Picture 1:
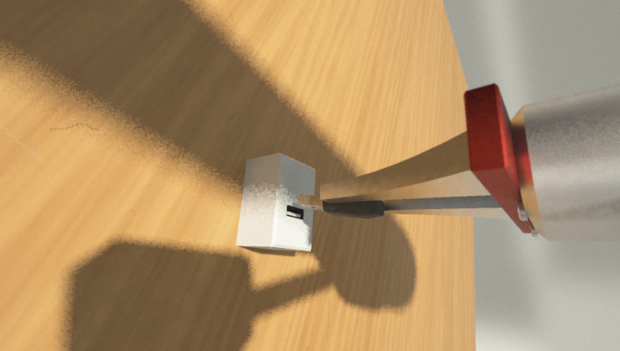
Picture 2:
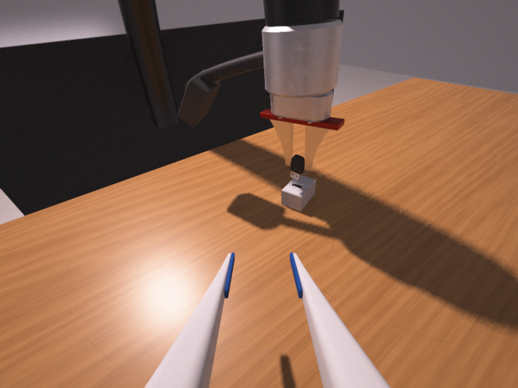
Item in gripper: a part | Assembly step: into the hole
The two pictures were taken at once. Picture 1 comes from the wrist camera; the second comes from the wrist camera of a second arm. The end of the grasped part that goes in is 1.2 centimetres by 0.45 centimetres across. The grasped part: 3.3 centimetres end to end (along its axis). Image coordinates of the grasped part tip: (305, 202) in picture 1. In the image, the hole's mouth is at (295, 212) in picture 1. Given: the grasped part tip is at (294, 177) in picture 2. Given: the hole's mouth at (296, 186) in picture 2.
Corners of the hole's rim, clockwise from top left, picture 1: (286, 204), (304, 209), (303, 220), (286, 215)
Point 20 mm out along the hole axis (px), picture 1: (331, 210)
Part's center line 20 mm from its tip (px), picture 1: (348, 205)
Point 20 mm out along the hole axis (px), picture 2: (297, 172)
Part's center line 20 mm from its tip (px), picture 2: (297, 165)
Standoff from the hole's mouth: 9.2 mm
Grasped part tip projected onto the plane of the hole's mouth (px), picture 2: (294, 183)
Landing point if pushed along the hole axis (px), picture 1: (289, 203)
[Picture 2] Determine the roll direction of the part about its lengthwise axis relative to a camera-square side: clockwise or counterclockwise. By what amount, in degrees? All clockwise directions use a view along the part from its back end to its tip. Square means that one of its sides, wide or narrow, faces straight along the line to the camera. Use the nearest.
Hard to tell from this view: probably between 53° clockwise and 12° clockwise. A closer look or another angle would help.
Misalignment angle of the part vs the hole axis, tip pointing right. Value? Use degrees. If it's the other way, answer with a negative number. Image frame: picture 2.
-7
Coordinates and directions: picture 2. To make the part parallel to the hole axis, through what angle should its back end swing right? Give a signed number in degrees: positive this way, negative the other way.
-7
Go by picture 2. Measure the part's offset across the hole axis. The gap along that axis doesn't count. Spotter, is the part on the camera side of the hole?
No
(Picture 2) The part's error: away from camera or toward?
Away from the camera.
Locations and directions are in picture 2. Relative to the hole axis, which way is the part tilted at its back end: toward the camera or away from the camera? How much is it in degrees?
9° toward
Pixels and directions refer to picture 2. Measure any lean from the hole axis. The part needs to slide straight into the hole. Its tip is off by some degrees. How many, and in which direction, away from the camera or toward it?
9 degrees, away from the camera.
